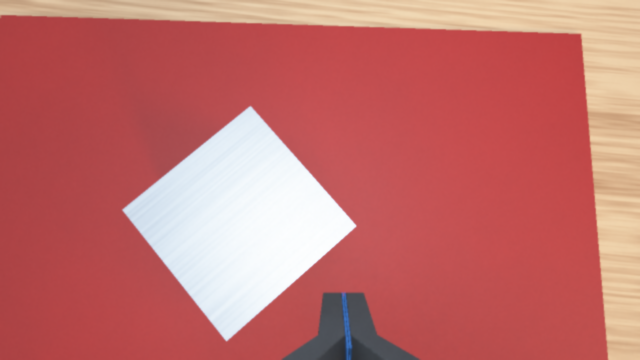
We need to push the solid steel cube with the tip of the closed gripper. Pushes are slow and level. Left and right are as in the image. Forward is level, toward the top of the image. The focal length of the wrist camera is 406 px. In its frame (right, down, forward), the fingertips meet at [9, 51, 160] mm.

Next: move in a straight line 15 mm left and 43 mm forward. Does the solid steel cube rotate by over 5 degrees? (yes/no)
yes

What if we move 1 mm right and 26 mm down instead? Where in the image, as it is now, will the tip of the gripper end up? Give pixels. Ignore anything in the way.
[341, 301]

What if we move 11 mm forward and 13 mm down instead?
[341, 279]

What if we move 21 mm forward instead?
[342, 255]
